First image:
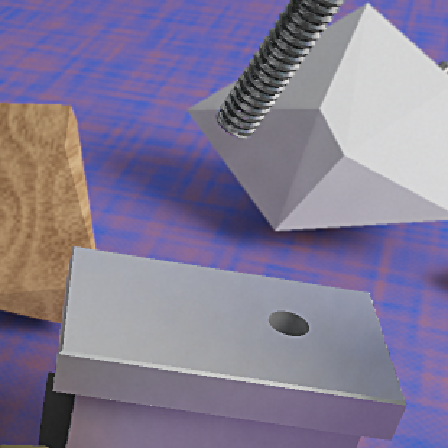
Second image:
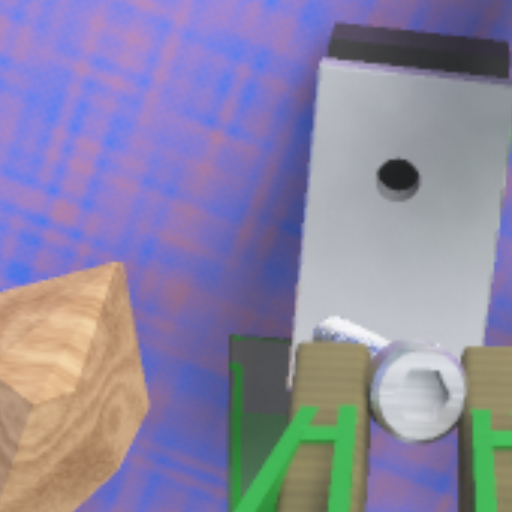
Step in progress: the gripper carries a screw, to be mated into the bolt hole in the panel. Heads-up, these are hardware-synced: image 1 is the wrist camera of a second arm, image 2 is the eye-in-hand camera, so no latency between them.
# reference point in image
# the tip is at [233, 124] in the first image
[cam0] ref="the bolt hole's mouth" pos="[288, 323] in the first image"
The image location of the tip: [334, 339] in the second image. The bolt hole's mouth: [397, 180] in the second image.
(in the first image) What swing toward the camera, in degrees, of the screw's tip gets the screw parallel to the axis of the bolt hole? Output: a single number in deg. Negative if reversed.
10

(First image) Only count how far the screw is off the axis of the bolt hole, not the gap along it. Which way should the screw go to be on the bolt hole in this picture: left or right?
right

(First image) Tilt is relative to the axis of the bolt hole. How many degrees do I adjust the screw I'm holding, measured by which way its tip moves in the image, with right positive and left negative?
18°

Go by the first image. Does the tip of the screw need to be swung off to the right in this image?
Yes.

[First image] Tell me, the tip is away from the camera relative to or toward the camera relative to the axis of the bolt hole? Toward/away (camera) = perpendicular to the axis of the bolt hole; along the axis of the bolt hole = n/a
Away

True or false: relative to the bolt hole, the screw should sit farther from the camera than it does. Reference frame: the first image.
False

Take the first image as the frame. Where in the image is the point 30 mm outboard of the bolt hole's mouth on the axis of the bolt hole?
[350, 141]

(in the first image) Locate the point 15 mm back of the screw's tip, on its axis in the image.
[291, 37]

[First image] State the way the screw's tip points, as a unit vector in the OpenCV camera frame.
[-0.39, 0.56, 0.73]

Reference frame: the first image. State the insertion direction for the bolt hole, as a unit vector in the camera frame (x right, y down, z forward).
[-0.16, 0.79, 0.59]

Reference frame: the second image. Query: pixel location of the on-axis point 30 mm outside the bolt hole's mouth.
[392, 237]

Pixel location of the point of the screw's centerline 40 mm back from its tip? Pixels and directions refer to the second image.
[415, 390]

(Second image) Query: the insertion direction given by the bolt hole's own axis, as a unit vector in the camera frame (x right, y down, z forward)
[0.05, -0.25, 0.97]

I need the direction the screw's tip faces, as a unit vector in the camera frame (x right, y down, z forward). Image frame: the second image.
[-0.21, -0.02, 0.98]

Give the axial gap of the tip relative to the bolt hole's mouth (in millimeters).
27.3 mm

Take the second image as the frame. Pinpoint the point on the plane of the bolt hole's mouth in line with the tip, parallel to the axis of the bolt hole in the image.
[347, 274]

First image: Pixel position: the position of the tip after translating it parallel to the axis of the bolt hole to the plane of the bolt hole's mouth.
[191, 287]
